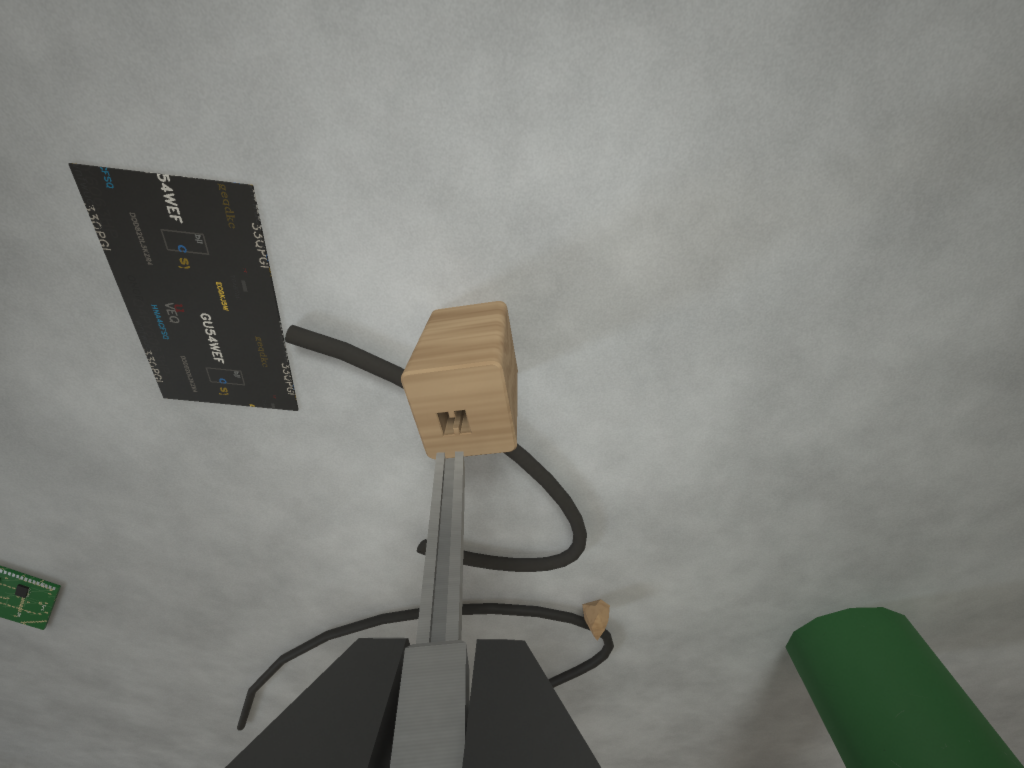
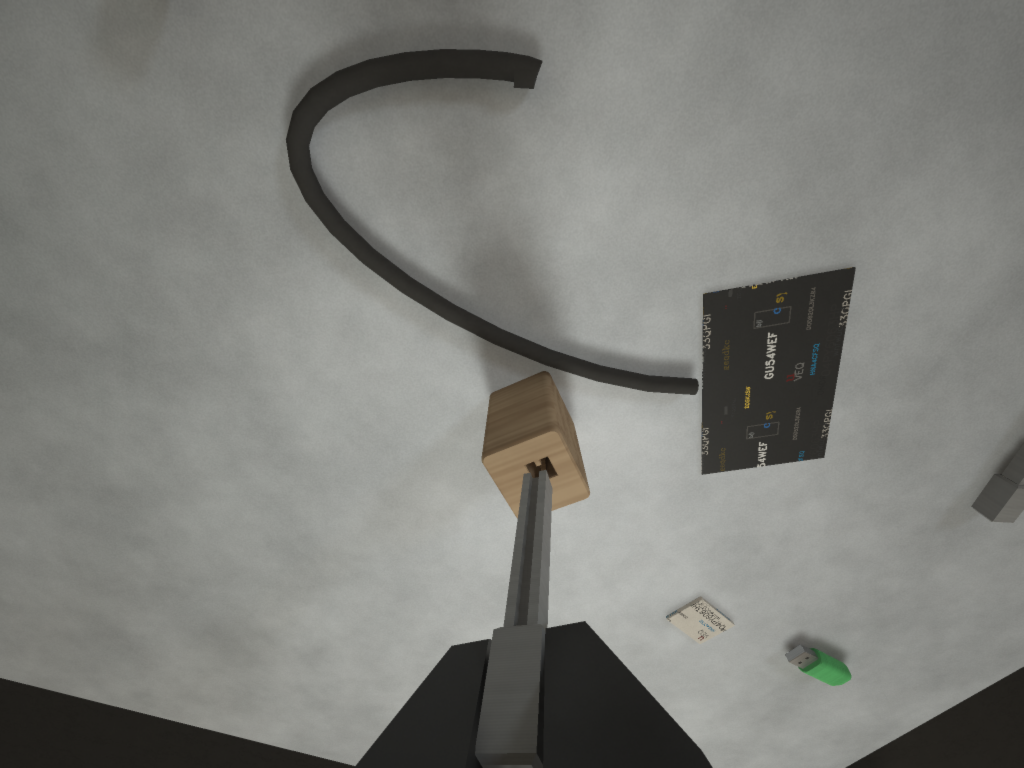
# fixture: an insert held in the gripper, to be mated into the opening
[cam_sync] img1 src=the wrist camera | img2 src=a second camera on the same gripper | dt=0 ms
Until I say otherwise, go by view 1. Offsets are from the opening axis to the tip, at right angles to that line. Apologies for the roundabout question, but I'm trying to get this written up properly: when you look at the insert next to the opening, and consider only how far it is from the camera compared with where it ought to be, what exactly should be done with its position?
Move it closer to the camera

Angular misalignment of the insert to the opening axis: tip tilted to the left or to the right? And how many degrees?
Left, 6°

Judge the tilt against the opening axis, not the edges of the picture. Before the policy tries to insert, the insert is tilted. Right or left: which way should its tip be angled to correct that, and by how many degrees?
Right, 6 degrees

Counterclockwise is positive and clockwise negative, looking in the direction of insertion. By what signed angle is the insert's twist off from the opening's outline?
-8°

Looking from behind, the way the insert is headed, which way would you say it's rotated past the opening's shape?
Clockwise.
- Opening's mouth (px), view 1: x=454, y=423
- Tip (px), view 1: x=451, y=461
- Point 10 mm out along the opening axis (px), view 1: x=448, y=446
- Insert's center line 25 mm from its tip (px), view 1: x=446, y=540
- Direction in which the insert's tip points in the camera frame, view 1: [-0.09, -0.53, 0.84]
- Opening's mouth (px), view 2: x=541, y=470
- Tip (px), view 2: x=538, y=480
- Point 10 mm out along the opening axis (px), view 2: x=543, y=490
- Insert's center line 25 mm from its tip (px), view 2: x=532, y=546
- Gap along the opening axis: 10.5 mm
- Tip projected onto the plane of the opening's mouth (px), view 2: x=536, y=459
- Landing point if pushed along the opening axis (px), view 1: x=456, y=436

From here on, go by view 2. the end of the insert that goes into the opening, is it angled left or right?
right

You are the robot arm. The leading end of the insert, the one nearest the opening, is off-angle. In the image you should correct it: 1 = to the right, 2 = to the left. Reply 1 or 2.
2
